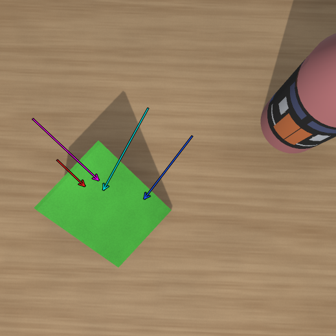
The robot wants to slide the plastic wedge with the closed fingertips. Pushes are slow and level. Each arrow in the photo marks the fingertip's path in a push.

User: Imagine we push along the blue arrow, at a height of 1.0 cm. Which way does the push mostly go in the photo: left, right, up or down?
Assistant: down

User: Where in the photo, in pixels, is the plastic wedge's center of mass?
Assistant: (102, 200)

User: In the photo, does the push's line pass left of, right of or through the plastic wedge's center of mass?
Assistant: Right of it

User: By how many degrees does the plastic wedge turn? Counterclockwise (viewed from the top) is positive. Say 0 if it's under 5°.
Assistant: -18
